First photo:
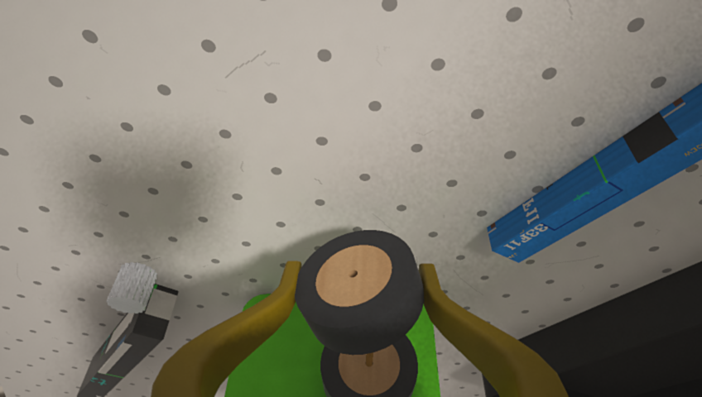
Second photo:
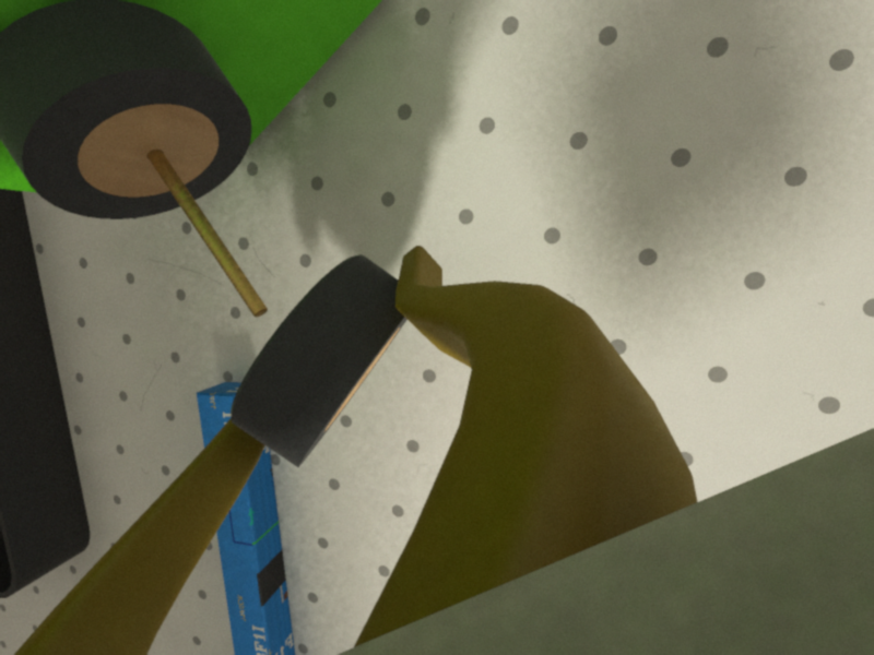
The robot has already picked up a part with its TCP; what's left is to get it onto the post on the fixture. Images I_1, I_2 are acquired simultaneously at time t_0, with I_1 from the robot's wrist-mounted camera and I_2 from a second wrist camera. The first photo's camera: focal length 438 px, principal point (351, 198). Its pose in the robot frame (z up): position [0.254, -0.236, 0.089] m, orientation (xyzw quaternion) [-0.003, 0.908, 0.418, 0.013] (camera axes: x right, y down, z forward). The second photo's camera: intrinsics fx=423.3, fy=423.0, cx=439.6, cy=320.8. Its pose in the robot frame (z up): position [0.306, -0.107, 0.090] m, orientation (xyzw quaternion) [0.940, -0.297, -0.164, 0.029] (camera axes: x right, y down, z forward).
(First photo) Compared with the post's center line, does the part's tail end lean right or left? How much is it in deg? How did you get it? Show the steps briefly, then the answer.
Leading end at (365, 302)
10 mm back along its center line: (358, 284)
If it were straight, that would be at (366, 289)
The difference has a component of 8.6 px left
At about 2.84 px/mm, that's 8.6 / 2.84 = 3.0 mm
Its tail end leans asin(3.0 / 10) = 17° that way, so its leading end points right
Answer: 17 degrees left

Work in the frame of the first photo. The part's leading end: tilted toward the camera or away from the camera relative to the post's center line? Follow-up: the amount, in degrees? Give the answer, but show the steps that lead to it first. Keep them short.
Leading end at (365, 302)
10 mm back along its center line: (358, 284)
If it were straight, that would be at (366, 289)
The difference has a component of 4.4 px away from the camera
At about 2.53 px/mm, that's 4.4 / 2.53 = 1.7 mm
Its tail end leans asin(1.7 / 10) = 10° that way, so its leading end points toward the camera
Answer: 10 degrees toward

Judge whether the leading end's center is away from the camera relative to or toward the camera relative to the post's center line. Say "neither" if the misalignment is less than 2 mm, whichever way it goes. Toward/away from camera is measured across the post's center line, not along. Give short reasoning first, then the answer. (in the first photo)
The first photo: leading end at (365, 302), post at (371, 323)
The second photo: leading end at (302, 335), post at (261, 313)
Let g be the gap along the axis, d the offset away from the first photo's camera, and s the offset to the right in the first photo
s ≈ -2.6 mm
In the first photo it looks 7.1 mm out along the axis: 0.42 g + 0.91 d + 0.02 s = 7.1
In the second photo it looks 8.3 mm out along the axis: 0.96 g + 0.22 d + 0.16 s = 8.3
Solving: g = 8.1 mm, d = 4.1 mm
Answer: Away
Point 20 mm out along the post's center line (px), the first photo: (373, 297)
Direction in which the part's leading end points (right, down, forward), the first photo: [0.29, 0.76, 0.58]
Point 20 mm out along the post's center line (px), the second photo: (314, 392)
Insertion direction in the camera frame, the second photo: [-0.57, -0.82, 0.04]
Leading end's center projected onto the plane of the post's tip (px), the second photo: (281, 304)
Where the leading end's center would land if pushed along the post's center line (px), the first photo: (365, 312)
